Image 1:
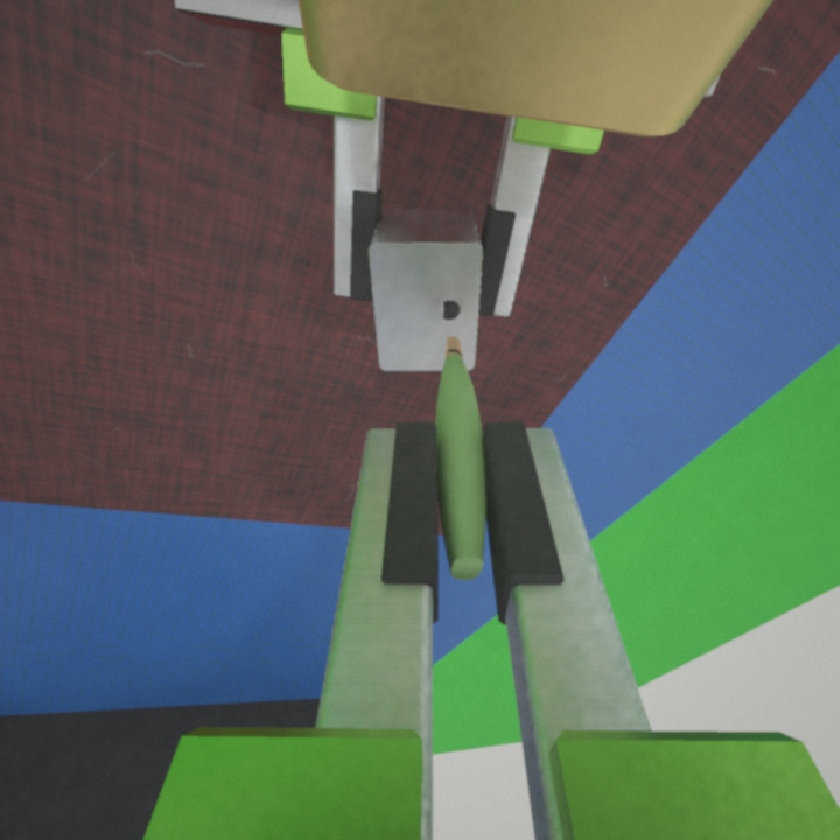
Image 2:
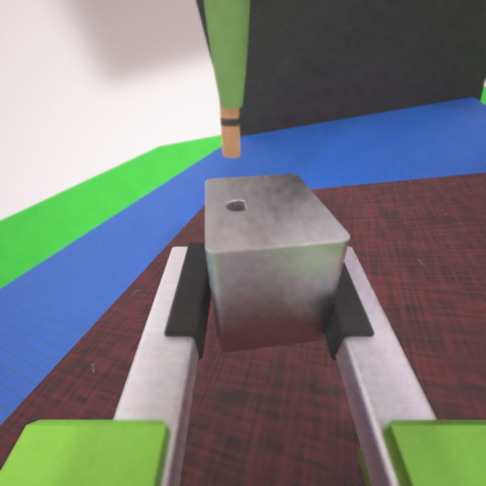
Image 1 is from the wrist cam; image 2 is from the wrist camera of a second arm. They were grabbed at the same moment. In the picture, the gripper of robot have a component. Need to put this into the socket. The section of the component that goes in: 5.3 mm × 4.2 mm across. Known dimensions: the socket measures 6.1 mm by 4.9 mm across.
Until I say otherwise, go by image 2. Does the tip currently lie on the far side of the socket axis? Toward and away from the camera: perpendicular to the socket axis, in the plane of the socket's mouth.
yes

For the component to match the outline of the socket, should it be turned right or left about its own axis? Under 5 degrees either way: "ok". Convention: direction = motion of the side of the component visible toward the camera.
right

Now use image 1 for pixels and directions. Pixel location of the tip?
x=451, y=344

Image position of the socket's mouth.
x=449, y=310

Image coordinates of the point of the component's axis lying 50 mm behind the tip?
x=461, y=484

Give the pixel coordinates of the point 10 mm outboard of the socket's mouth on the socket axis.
x=450, y=327

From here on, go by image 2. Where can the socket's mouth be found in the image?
x=237, y=205

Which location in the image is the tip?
x=233, y=154

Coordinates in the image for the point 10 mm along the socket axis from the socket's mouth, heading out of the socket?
x=236, y=165

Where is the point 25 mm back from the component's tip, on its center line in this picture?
x=228, y=15

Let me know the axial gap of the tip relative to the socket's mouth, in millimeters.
11 mm

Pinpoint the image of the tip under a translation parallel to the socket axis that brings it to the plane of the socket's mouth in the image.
x=235, y=198

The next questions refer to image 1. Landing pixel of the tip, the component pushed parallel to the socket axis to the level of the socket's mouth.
x=450, y=325
